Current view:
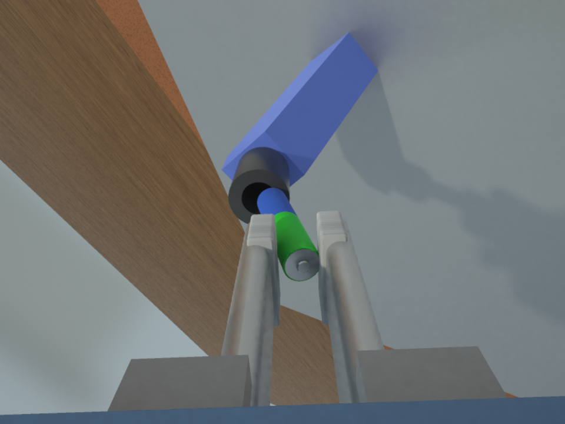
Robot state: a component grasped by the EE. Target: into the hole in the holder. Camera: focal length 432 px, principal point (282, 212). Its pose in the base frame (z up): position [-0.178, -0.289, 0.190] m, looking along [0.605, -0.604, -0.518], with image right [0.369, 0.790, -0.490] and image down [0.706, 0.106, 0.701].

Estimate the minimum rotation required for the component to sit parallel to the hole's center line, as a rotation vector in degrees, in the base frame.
[11, -2, 5]
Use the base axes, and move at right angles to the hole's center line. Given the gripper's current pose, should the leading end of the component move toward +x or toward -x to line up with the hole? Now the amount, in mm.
2.1 mm -x
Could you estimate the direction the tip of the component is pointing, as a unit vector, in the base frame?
[0.18, -0.74, -0.64]
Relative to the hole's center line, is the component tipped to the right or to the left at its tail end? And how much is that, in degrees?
12° right
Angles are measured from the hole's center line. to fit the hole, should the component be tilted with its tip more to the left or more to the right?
right
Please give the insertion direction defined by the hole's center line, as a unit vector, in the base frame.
[0.27, -0.59, -0.76]
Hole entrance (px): (259, 198)
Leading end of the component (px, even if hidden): (271, 201)
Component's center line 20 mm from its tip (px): (283, 225)
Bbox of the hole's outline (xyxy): [241, 182, 276, 214]
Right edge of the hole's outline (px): (276, 200)
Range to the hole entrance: 15.4 cm
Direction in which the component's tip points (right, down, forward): [-0.21, -0.40, 0.89]
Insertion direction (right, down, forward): [0.01, -0.41, 0.91]
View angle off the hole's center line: 23°
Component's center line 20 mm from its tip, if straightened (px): (269, 226)
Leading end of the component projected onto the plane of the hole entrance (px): (271, 200)
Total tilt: 12°
